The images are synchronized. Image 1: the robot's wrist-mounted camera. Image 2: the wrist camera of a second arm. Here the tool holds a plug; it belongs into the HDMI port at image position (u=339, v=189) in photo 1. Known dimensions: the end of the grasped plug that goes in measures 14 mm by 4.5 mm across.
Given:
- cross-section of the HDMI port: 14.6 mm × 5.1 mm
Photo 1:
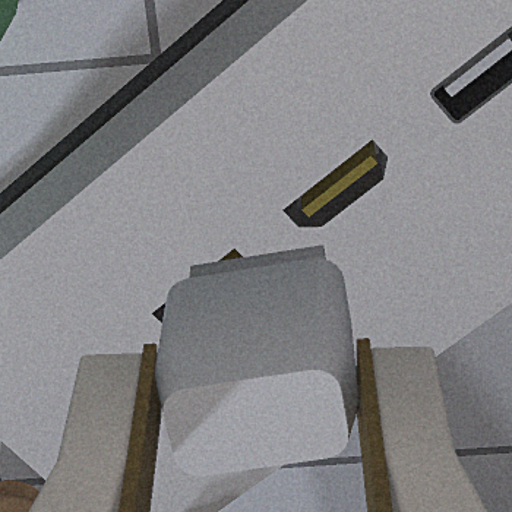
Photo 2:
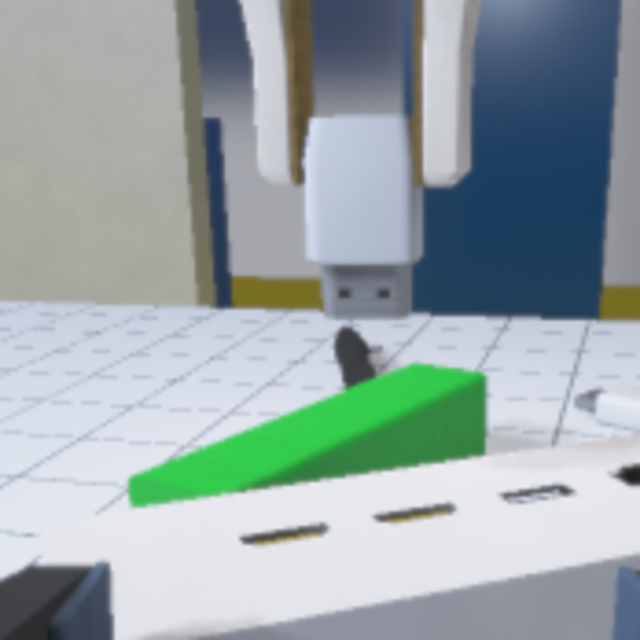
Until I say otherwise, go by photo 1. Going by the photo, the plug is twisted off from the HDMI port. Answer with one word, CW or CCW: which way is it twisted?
CW

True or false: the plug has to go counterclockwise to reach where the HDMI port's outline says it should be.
True.

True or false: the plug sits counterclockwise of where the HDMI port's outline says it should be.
False.

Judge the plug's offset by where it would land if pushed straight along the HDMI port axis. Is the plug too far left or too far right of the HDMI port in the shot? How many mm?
Left, 9 mm

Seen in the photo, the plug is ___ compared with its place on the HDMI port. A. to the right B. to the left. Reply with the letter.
B

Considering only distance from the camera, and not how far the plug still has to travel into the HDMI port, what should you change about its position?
Move it farther from the camera

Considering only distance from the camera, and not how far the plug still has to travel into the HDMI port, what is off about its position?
It is too close to the camera
